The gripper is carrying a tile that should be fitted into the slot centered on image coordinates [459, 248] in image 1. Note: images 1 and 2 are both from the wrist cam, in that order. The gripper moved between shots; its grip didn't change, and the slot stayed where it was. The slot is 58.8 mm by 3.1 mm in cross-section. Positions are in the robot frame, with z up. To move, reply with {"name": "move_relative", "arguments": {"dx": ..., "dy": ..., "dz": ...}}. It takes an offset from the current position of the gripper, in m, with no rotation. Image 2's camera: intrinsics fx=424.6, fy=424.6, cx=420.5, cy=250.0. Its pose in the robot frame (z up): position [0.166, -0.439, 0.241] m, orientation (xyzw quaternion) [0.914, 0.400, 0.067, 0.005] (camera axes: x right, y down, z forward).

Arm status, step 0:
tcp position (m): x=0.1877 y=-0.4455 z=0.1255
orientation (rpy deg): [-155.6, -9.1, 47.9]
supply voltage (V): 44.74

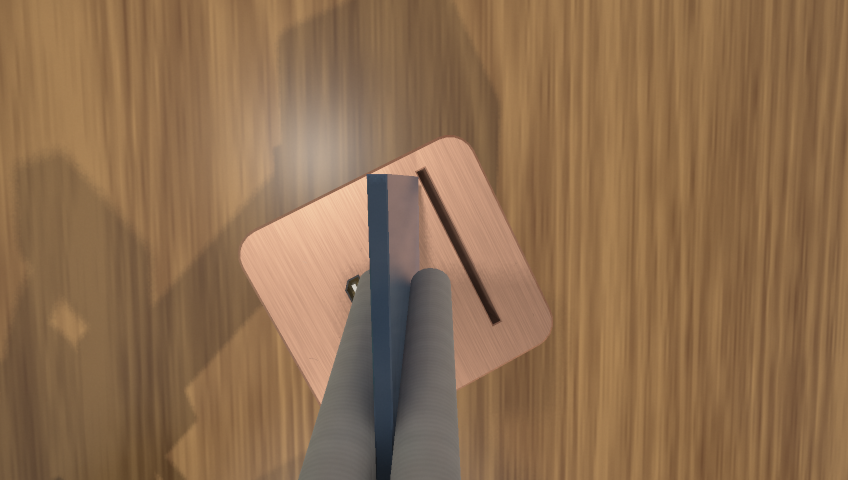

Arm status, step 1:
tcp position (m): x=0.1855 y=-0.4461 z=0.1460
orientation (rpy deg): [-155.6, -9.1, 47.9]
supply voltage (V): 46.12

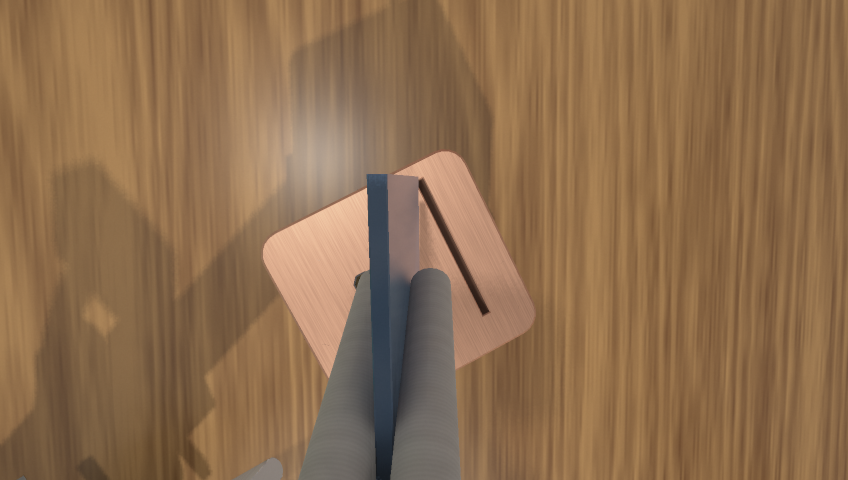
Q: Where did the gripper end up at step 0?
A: x=0.1877 y=-0.4455 z=0.1255
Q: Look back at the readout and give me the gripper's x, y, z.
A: x=0.1855 y=-0.4461 z=0.1460
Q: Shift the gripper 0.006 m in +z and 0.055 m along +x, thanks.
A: {"name": "move_relative", "arguments": {"dx": 0.0550, "dy": 0.0000, "dz": 0.0060}}
